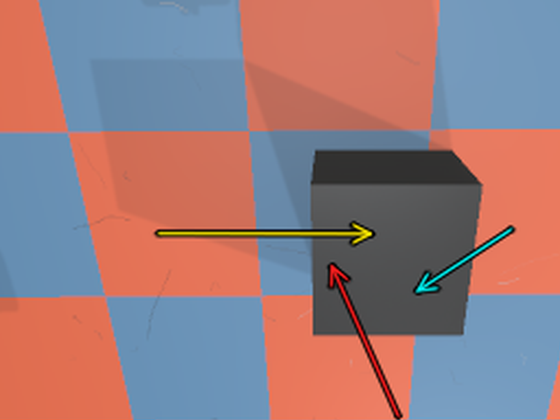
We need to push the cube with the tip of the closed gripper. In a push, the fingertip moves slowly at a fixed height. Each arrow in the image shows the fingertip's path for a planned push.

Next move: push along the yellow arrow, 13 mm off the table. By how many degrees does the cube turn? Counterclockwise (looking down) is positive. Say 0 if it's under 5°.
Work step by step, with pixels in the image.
The push goes from (158, 233) to (370, 233).
In the image, it goes mostly right.
The center of mass is at (385, 238). Projected to the push's height, it's at (384, 233).
The push's line passes through the center of mass.
Pushing right, through the center of mass, slides it with almost no turn.
Answer: 0
